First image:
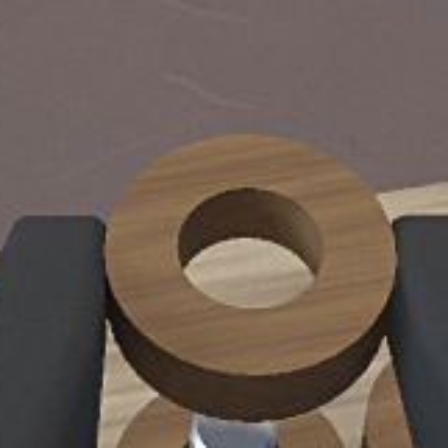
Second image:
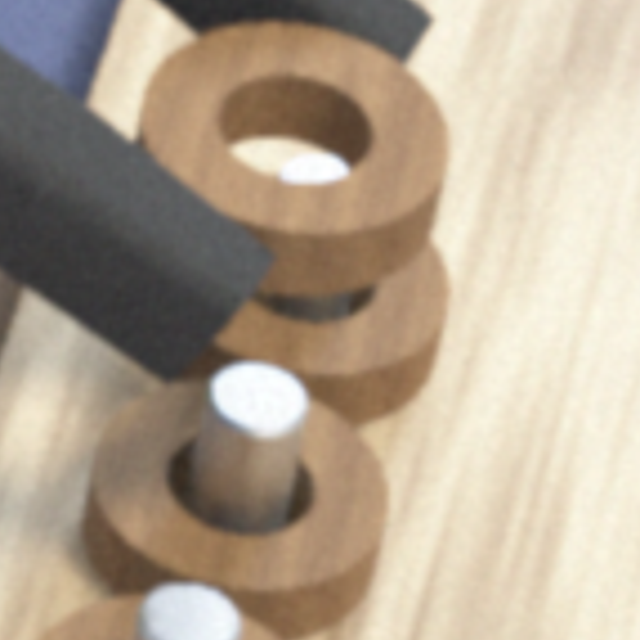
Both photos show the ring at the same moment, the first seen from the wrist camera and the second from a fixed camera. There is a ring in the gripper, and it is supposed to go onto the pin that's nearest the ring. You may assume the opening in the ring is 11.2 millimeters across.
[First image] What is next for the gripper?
It's lined up and straight, so slide it straight on.
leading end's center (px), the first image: x=247, y=296
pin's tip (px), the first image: x=234, y=425
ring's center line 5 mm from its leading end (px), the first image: x=250, y=256
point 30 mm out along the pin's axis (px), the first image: x=246, y=200
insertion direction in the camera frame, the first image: [-0.03, 0.79, 0.61]
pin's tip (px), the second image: x=258, y=396
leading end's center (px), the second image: x=282, y=192
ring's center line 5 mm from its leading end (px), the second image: x=292, y=140
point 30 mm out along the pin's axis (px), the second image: x=321, y=89
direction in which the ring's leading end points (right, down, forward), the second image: [-0.06, 0.71, 0.70]
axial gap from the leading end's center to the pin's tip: 19.9 mm
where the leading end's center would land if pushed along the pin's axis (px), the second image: x=241, y=393
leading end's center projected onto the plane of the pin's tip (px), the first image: x=239, y=438
